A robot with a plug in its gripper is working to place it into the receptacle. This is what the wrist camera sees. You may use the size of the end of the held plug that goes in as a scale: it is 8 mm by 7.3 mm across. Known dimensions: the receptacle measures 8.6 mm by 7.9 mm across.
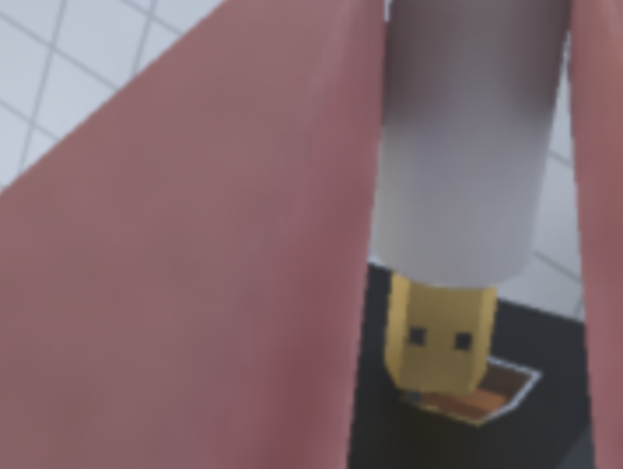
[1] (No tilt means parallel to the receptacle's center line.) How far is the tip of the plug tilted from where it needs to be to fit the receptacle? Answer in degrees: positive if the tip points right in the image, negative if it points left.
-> -5°

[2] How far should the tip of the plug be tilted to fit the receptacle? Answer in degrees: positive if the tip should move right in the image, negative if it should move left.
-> +5°

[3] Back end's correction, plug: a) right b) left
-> b

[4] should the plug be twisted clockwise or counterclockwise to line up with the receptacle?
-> clockwise

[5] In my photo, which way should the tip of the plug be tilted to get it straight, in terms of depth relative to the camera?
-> Toward the camera

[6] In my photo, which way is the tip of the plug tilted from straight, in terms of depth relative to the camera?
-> Away from the camera

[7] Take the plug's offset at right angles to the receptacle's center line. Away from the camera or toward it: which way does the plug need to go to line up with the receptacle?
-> toward

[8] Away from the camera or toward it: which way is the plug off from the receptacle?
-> away

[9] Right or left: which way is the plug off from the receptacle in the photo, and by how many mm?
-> Left, 2.3 mm

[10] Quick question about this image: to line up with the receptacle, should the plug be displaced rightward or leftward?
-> It should be displaced rightward.
